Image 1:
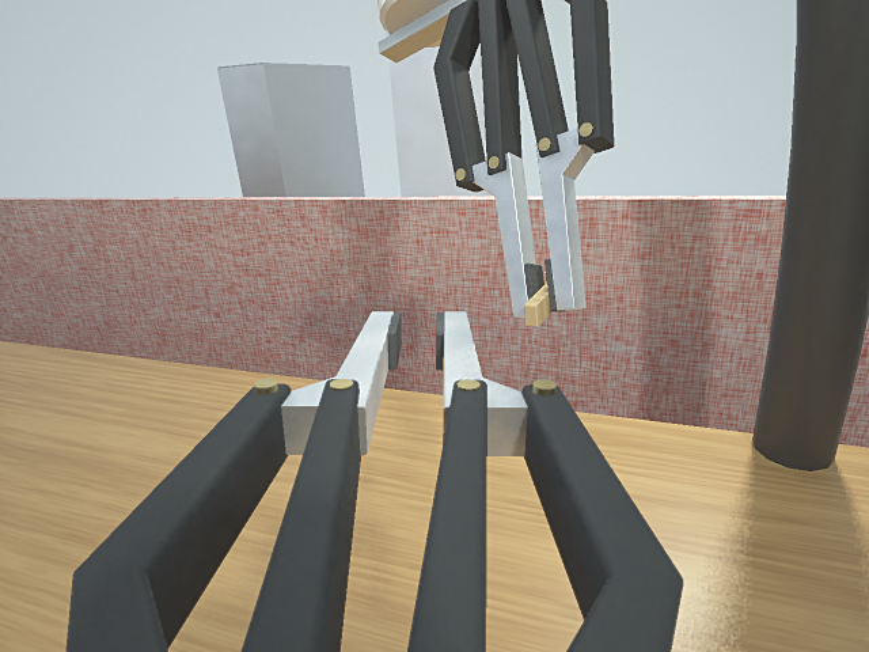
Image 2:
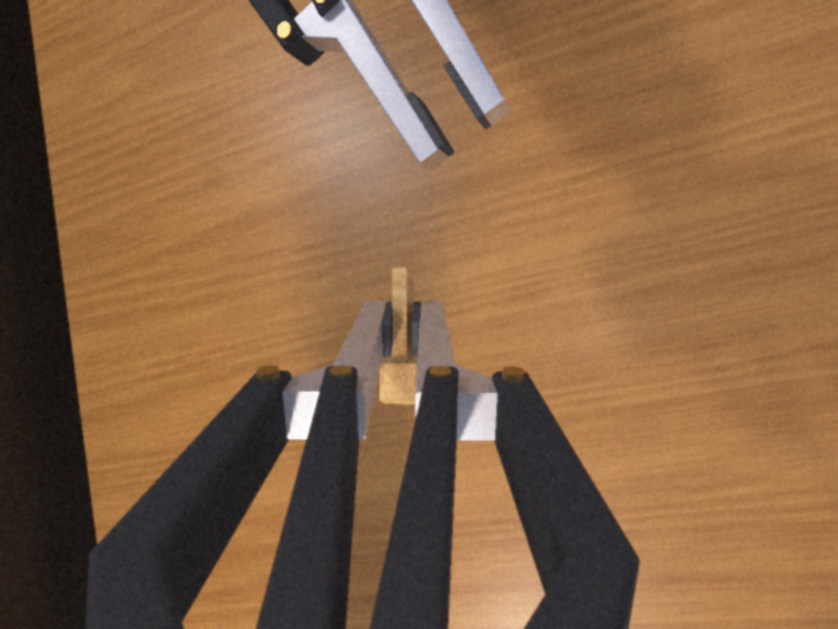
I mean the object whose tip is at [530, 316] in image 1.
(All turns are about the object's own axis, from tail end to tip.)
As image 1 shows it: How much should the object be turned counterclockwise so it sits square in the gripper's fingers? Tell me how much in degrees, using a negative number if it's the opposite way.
14.3

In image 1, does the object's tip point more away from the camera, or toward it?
Toward

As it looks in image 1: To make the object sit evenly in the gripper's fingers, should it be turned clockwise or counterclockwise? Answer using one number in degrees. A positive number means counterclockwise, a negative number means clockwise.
14.3
